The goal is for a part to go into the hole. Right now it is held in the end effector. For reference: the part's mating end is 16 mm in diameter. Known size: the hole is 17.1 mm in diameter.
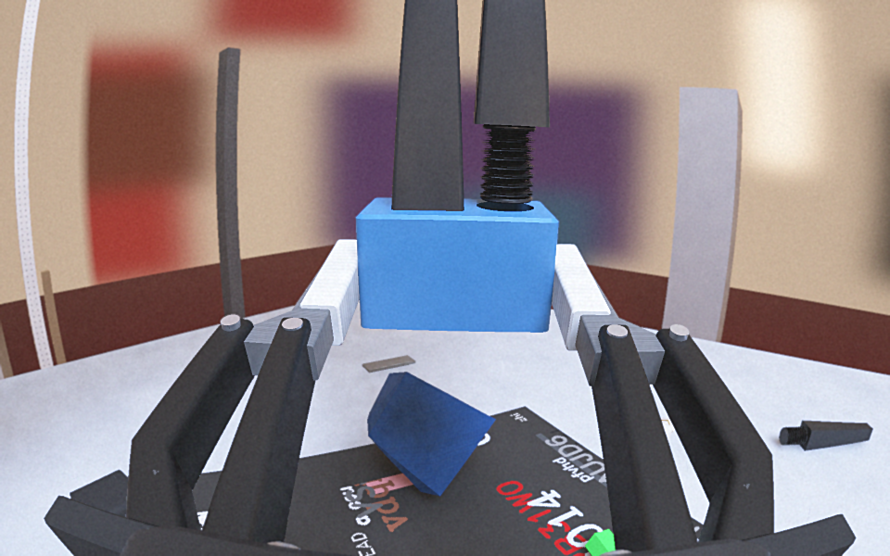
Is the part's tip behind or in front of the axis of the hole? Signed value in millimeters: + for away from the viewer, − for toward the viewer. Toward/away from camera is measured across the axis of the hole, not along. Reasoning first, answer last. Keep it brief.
Tip at x=506, y=199, hole at x=505, y=206
Gap along the axis ≈ 1.9 mm
Pushed straight in, it lands at x=506, y=206
Its miss has a component of 0.0 px toward the viewer
Scale that way ≈ 0.59 px/mm
Offset = 0.0 / 0.59 = 0.0 mm
Answer: 0.0
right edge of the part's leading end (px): x=530, y=201
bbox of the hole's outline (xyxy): [476, 201, 534, 211]
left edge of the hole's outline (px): x=476, y=204
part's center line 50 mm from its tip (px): x=511, y=29
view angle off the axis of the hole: 80°
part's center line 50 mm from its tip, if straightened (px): x=511, y=29
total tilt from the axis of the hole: 0°
